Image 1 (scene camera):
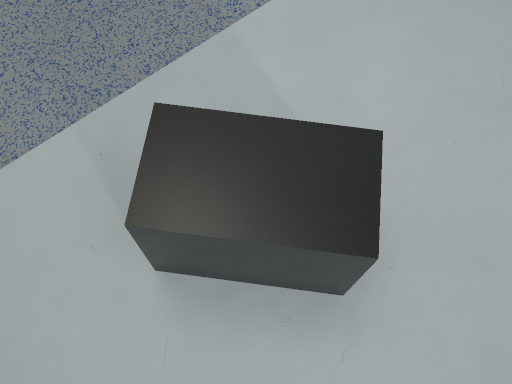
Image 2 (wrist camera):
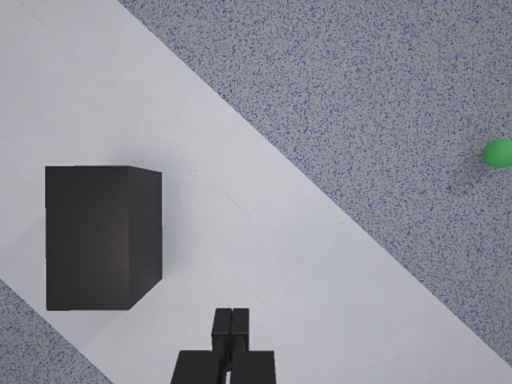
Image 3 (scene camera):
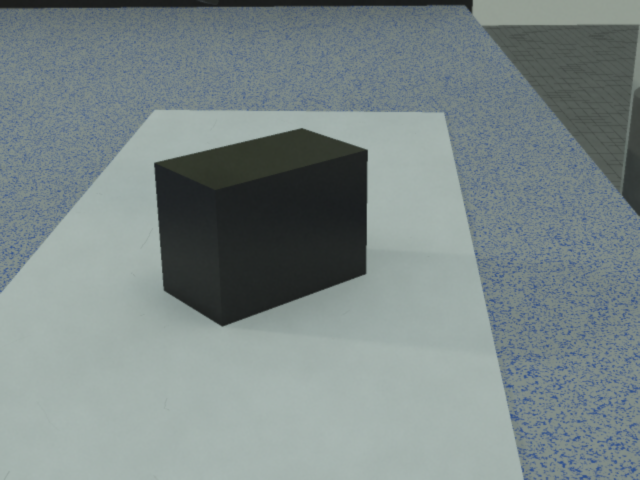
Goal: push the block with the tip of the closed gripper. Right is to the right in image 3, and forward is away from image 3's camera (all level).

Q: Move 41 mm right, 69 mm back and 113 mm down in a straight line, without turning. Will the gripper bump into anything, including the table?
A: Yes.
